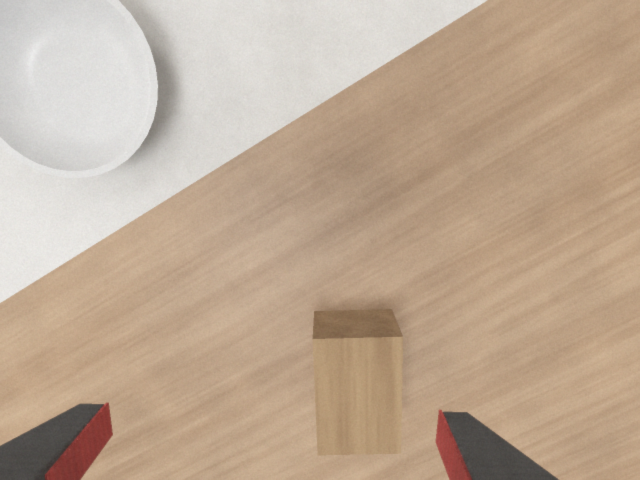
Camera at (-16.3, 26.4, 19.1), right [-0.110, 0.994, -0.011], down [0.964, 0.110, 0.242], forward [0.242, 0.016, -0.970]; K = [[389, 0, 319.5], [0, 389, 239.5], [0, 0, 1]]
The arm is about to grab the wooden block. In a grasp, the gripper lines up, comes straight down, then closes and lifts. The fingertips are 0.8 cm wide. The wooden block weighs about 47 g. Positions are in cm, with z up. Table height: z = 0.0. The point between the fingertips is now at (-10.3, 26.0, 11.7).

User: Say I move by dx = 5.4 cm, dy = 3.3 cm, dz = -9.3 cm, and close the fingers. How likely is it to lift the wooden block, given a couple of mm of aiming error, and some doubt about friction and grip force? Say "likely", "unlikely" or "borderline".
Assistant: likely
